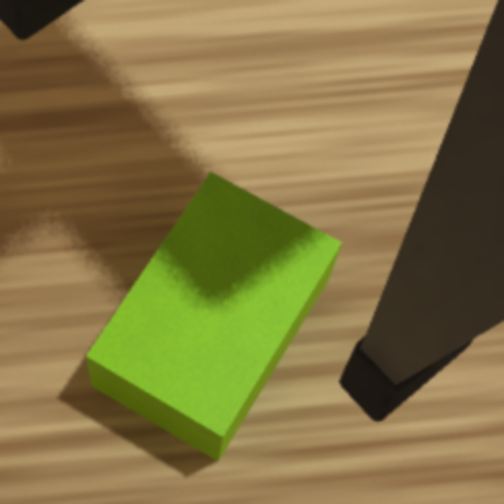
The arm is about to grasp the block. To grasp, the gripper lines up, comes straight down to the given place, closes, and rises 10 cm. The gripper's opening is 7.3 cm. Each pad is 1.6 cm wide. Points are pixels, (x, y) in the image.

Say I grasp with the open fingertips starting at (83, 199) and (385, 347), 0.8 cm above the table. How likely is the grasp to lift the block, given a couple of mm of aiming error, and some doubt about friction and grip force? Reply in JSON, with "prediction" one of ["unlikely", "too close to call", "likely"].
{"prediction": "likely"}
